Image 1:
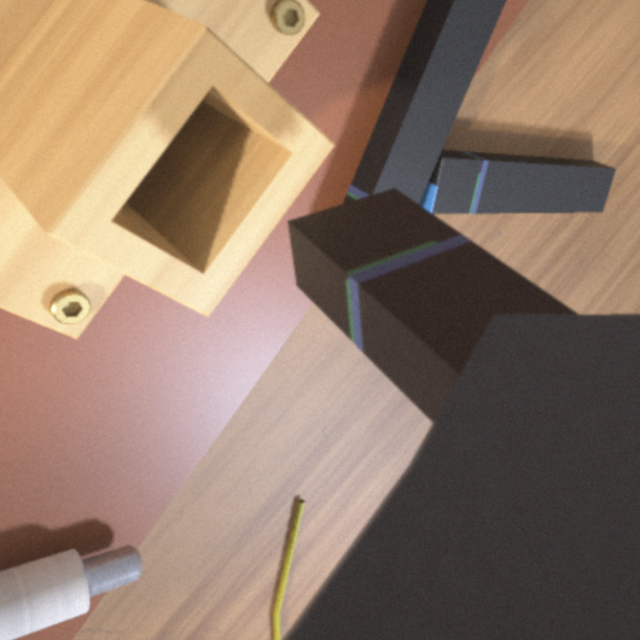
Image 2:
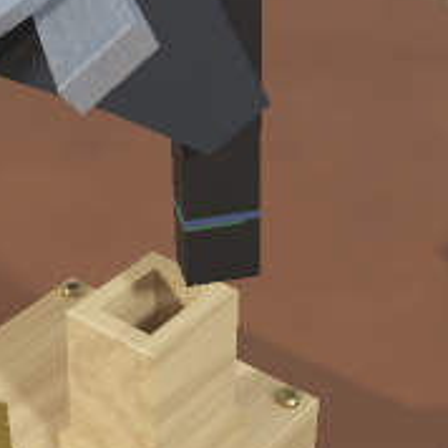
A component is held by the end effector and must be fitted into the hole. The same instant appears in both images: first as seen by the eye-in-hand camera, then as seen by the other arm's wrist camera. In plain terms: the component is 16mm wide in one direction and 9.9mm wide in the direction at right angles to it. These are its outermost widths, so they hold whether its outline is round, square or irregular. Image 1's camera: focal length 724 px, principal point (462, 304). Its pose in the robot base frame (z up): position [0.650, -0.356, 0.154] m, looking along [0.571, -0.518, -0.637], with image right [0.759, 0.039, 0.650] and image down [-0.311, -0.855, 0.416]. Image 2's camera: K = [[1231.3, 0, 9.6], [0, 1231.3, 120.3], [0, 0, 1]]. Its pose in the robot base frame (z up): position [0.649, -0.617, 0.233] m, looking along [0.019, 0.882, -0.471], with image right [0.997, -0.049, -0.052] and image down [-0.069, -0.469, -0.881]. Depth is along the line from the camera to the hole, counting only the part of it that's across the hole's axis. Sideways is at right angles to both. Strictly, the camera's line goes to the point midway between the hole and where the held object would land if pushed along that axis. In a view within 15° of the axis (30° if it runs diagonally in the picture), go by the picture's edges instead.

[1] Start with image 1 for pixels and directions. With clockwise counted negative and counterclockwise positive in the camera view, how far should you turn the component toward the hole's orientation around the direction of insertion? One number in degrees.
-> +40°
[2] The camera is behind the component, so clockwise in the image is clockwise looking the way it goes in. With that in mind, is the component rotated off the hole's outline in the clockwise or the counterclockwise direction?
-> It's rotated off in the clockwise direction.
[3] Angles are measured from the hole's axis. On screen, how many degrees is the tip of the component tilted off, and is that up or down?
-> 4°, up
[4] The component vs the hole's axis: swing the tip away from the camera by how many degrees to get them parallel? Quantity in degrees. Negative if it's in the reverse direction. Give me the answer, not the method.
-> 0
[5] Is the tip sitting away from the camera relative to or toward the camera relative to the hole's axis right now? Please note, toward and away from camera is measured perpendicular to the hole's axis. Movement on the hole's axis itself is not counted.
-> away
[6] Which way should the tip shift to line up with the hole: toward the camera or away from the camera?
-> toward
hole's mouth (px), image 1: (207, 184)
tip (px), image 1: (345, 235)
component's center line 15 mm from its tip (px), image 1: (406, 286)
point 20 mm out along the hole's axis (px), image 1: (283, 239)
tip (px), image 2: (217, 268)
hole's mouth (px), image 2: (152, 299)
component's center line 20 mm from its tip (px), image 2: (216, 192)
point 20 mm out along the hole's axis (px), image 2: (153, 225)
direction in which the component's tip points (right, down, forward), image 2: [0.10, 0.85, 0.52]
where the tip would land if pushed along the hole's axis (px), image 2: (216, 312)
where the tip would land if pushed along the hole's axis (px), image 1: (300, 206)
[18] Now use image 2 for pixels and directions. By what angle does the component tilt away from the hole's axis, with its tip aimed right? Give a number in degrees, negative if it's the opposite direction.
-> +3
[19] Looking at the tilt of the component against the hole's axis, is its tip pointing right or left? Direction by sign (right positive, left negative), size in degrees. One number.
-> +3
